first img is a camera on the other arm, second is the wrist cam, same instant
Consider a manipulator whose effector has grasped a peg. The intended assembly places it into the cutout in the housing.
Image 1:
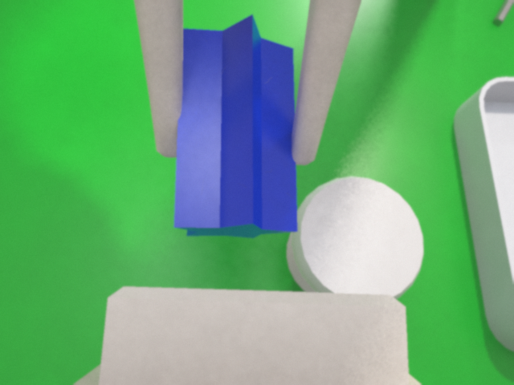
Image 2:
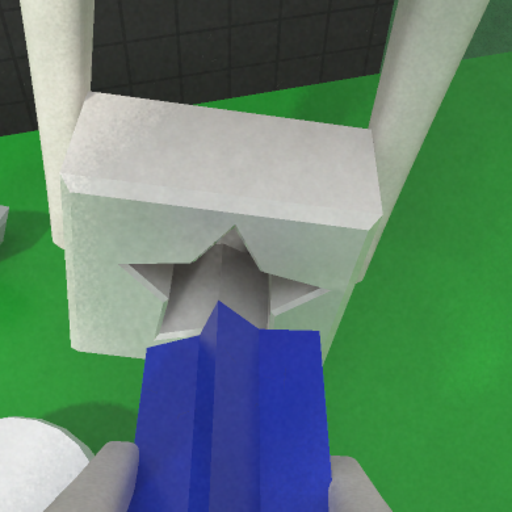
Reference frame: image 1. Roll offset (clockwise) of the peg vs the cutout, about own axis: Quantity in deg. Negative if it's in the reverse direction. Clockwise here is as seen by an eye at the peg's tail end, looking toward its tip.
-18
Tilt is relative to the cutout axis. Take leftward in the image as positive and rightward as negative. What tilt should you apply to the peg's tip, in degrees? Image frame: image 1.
2°
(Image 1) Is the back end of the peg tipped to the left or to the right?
left
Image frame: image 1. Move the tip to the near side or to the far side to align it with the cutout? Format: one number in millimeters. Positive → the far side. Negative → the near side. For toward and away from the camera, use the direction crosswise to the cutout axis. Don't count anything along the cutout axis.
+2.7
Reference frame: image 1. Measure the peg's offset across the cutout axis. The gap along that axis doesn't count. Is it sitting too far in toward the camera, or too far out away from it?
Too far in toward the camera
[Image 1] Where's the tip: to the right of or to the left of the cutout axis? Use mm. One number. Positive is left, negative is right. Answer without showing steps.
+3.9
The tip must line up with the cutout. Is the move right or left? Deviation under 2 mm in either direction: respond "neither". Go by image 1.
right
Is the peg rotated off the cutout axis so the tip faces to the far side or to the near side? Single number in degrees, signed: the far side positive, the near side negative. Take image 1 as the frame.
+1
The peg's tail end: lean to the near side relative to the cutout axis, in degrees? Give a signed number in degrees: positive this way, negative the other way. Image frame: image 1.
+1
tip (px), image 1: (233, 232)
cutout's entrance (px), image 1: (245, 290)
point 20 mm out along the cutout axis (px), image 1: (247, 218)
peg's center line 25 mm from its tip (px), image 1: (233, 145)
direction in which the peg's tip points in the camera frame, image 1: [0.00, 0.98, -0.21]
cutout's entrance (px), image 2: (221, 298)
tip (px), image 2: (237, 355)
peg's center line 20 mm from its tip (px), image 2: (235, 452)
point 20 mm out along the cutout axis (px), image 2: (214, 380)
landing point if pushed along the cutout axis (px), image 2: (240, 292)
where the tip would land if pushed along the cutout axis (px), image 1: (230, 289)
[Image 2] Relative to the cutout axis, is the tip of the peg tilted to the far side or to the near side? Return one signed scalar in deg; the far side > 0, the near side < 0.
+1
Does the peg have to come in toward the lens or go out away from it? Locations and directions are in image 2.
out
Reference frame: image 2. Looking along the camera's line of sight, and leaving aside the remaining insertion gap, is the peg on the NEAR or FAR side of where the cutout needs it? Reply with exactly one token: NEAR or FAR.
NEAR
